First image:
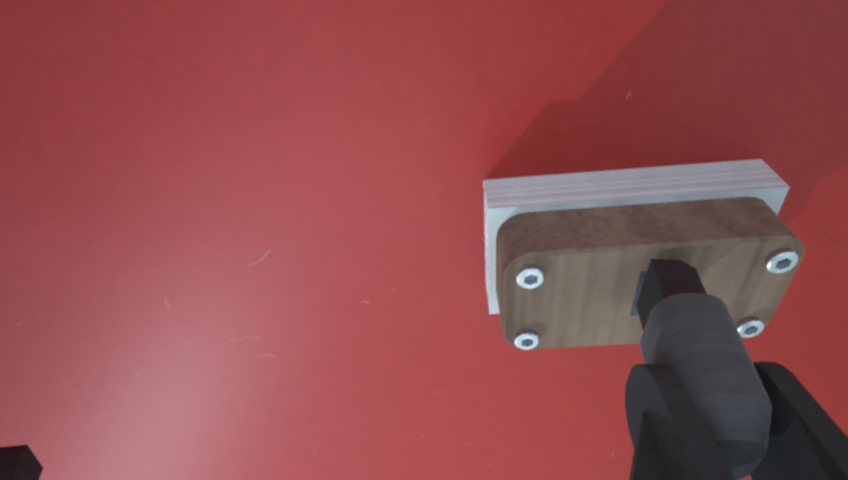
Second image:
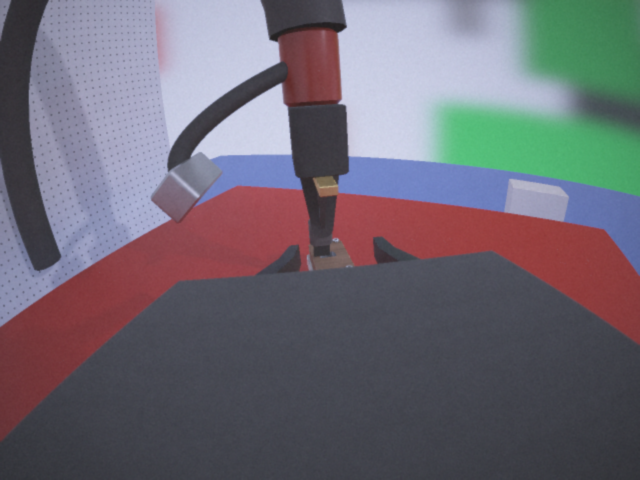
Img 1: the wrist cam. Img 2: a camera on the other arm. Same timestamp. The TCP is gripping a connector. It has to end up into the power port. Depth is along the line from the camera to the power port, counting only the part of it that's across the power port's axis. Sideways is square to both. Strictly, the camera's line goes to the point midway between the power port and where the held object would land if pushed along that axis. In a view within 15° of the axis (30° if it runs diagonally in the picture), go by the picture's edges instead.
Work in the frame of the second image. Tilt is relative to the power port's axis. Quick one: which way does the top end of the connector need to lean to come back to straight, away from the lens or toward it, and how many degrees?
Away from the lens, 7°
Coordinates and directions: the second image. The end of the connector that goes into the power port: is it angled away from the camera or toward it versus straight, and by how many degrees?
Away from the camera, 7°
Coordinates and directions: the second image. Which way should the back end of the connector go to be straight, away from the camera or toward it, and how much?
Away from the camera, 7 degrees.
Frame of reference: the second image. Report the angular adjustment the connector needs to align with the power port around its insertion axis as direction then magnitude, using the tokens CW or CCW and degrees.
CCW 3
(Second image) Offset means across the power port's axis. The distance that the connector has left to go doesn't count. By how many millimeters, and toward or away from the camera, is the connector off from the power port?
0.8 mm toward the camera.
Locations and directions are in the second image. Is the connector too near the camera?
Yes
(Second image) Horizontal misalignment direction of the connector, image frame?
left
